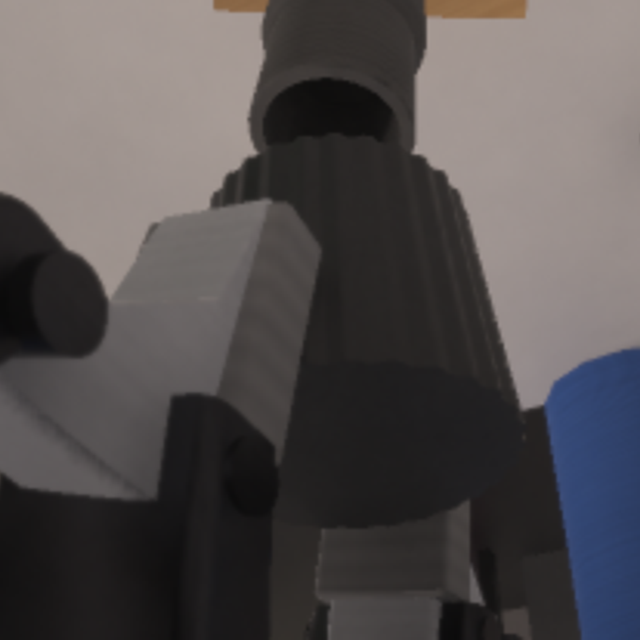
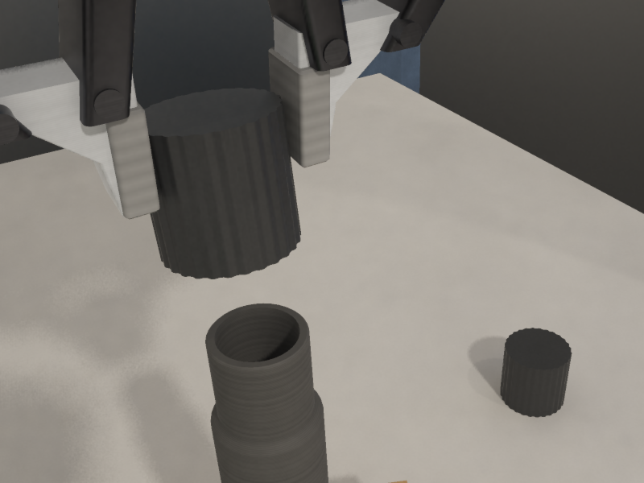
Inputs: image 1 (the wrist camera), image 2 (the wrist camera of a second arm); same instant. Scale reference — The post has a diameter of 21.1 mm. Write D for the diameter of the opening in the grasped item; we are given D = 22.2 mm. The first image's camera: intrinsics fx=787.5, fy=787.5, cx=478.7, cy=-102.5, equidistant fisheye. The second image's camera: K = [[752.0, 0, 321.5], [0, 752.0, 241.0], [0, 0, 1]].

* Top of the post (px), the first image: (331, 134)
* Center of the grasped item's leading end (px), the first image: (337, 238)
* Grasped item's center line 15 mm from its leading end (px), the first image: (345, 352)
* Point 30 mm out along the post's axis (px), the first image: (310, 327)
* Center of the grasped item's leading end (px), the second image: (231, 243)
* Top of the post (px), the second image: (257, 333)
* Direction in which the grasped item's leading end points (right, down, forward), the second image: [0.11, 0.89, 0.45]
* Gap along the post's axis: 20.5 mm
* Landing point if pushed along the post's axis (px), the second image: (242, 328)
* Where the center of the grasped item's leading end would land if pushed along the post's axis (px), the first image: (348, 117)

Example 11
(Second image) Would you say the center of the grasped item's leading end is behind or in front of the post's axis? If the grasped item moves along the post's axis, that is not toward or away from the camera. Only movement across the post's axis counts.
Behind

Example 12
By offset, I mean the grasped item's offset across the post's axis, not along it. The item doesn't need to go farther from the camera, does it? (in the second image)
No, it doesn't.

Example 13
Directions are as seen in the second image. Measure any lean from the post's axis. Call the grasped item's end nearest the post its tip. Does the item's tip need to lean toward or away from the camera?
It needs to lean away from the camera.

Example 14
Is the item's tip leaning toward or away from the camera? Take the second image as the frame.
It's leaning toward the camera.
